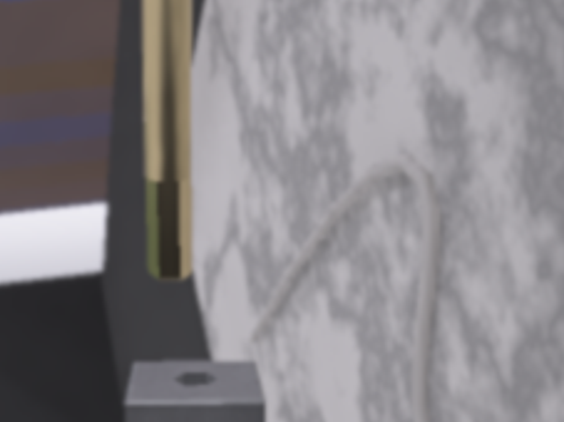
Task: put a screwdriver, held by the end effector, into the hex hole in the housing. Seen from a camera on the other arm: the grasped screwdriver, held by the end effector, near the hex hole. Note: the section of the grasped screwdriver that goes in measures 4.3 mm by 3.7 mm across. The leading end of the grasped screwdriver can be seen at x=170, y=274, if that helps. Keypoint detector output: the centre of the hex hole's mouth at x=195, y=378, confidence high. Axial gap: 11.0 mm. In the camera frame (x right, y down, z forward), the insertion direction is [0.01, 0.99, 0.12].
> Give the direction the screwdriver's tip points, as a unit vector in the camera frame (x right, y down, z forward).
[0.00, 0.95, 0.32]
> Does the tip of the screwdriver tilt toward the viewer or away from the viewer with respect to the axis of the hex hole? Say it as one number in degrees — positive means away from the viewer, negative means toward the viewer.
12
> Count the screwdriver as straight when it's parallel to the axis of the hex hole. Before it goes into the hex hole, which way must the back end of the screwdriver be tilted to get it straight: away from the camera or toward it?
The back end must be tilted 12° away from the camera.
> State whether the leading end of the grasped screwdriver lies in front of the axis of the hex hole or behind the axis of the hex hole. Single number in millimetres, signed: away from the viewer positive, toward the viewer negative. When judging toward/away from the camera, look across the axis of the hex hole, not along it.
-1
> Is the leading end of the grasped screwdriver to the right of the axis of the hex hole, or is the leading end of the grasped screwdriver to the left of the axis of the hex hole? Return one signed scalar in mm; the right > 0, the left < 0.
-2
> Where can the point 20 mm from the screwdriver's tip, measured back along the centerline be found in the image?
x=167, y=69
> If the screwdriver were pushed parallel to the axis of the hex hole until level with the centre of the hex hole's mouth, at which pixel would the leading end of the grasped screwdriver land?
x=172, y=381
